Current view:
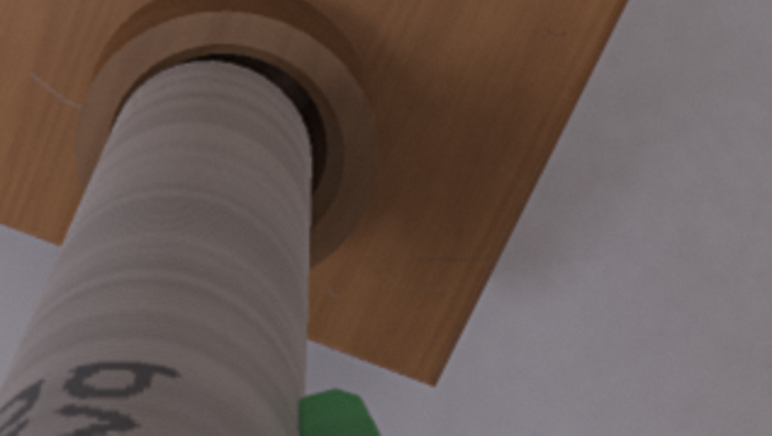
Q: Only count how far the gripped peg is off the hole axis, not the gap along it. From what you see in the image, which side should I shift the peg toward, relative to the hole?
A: The right

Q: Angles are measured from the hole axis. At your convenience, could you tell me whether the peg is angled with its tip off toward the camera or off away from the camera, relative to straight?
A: Away

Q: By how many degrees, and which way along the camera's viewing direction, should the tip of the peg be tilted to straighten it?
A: 5° toward the camera

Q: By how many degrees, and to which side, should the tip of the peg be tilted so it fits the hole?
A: 2° to the left
